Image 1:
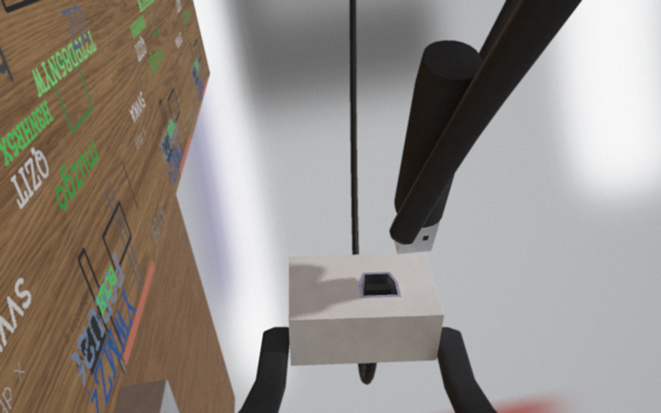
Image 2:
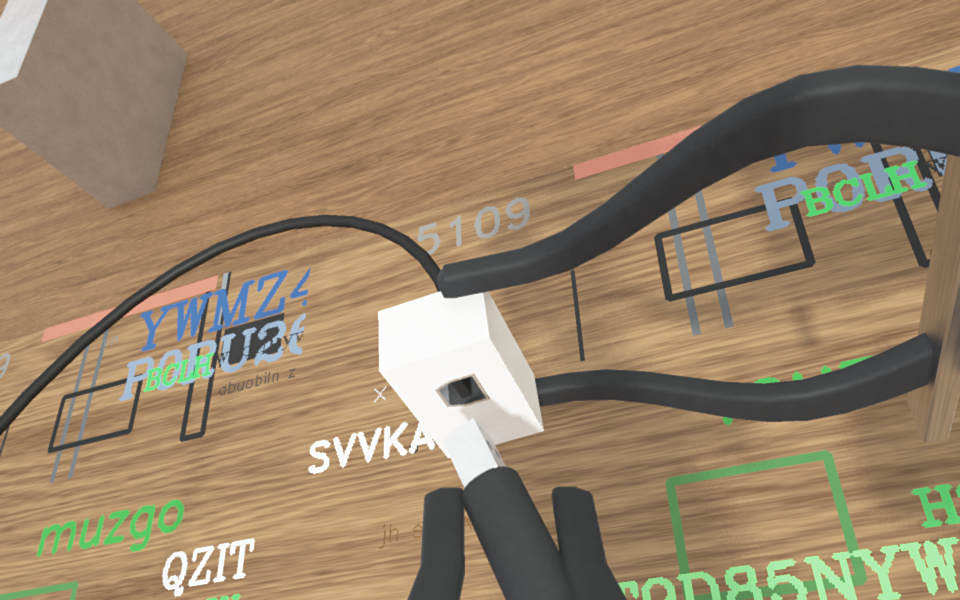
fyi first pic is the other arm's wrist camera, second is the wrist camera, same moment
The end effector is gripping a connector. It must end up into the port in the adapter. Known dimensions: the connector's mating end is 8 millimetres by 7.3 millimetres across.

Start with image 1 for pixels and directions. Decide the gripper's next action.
Swing the connector's rear end 3° to the left and 17° away from the viewer, pivoting on its tip. Twist it 5° clockwise, as seen from its rear end. Move the connector 6.7 mm to the left and 0.6 mm away from the viewer. Then slide it straight in.
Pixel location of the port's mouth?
[378, 284]
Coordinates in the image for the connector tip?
[410, 240]
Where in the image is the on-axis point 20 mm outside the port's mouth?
[383, 219]
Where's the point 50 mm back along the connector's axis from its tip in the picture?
[451, 65]
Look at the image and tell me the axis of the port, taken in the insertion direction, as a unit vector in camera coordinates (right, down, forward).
[-0.01, 0.83, 0.56]
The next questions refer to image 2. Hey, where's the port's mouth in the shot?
[461, 392]
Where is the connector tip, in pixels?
[465, 437]
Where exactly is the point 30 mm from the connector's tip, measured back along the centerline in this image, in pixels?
[530, 571]
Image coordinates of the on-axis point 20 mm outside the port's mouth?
[469, 476]
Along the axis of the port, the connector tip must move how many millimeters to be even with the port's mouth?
15.4 mm
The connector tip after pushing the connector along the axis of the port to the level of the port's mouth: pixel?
[459, 372]
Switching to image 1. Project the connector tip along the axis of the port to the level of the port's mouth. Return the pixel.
[405, 289]
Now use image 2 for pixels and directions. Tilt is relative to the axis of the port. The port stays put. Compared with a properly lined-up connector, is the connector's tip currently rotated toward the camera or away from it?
The tip is rotated 5° away from the camera.
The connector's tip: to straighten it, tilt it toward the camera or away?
Toward, by 5°.
